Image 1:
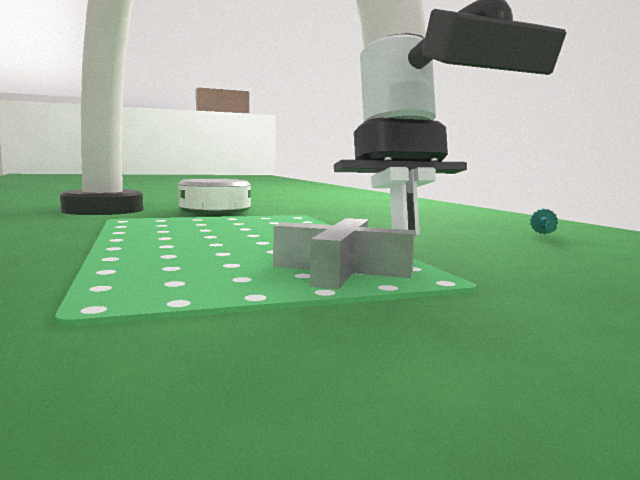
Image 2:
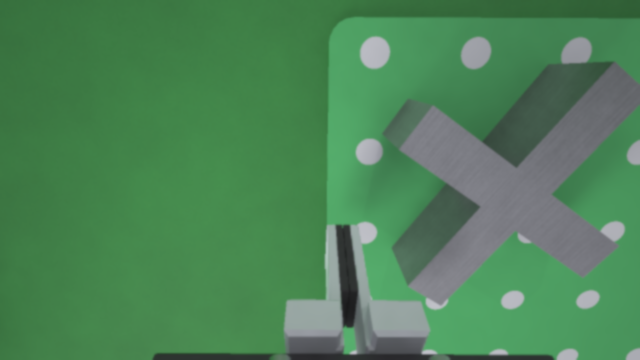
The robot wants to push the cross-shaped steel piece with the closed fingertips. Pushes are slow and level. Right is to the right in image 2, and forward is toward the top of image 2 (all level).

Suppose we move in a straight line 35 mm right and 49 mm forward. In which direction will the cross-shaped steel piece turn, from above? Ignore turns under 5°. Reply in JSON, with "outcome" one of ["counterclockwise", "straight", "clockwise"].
{"outcome": "clockwise"}

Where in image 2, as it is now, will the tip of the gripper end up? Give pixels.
(452, 110)
